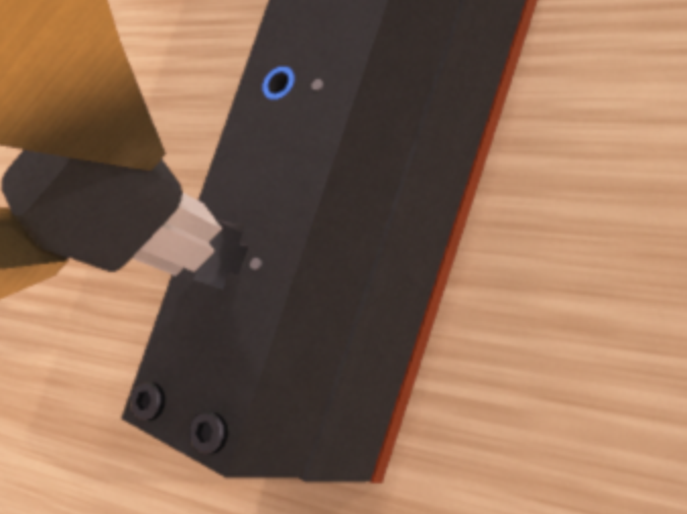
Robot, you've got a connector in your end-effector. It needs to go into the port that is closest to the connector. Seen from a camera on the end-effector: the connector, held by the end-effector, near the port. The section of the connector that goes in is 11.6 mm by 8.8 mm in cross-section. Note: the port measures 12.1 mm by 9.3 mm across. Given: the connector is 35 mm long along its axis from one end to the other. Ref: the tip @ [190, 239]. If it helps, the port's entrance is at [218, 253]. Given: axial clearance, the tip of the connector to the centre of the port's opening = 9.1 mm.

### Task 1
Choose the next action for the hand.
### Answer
Twist the connector 32 deg anticlockwise, as seen from its rear end. Then slide it straight in.
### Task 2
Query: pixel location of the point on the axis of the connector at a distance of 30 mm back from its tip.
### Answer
[64, 180]
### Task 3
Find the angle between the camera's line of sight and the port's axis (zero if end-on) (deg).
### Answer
37 deg
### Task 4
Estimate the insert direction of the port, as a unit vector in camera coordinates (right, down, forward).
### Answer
[0.60, 0.27, 0.76]
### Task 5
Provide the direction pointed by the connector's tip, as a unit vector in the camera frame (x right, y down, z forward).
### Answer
[0.59, 0.27, 0.76]
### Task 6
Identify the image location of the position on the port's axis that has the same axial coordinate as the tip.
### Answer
[189, 239]
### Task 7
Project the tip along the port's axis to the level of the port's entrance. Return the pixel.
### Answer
[219, 253]
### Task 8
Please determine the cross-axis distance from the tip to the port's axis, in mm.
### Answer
0.1 mm
